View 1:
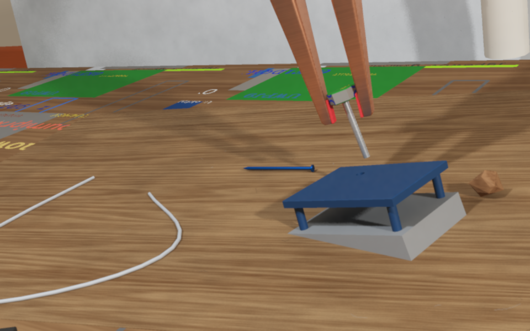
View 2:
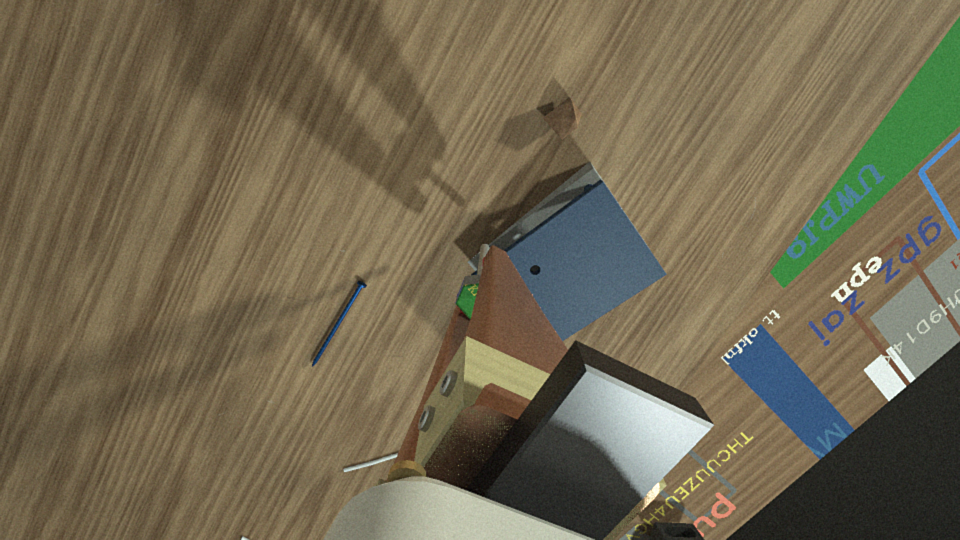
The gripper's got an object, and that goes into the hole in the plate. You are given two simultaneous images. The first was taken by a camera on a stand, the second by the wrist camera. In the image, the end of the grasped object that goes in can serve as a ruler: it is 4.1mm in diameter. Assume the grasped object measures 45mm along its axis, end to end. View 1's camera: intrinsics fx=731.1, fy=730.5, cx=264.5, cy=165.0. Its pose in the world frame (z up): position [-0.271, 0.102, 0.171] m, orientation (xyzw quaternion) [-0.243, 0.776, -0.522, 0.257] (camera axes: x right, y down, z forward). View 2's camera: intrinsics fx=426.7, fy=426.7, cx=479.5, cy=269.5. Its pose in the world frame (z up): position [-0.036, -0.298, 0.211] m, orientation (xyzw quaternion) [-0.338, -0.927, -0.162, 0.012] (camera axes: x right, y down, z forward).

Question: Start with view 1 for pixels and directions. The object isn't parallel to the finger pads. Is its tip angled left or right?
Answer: right
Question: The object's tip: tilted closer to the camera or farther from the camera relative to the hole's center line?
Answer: closer
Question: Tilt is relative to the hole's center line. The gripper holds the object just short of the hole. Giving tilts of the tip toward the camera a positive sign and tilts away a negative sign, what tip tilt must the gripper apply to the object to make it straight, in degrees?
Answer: -1.7°
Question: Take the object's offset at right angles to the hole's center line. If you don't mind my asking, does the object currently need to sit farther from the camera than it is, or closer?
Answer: closer
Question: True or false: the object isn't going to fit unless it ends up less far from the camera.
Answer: True
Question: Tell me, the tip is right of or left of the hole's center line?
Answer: right
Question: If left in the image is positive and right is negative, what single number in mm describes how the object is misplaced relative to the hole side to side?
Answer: -6 mm
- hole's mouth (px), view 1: (360, 173)
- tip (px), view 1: (366, 157)
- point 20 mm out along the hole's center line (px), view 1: (351, 140)
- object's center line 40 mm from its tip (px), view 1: (342, 96)
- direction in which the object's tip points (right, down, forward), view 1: [0.38, 0.91, 0.16]
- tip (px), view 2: (484, 247)
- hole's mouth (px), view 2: (535, 270)
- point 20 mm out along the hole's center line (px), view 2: (540, 288)
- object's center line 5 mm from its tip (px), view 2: (484, 252)
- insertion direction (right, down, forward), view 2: [0.00, -0.39, 0.92]
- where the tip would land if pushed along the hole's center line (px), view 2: (484, 245)
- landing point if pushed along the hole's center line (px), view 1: (367, 160)
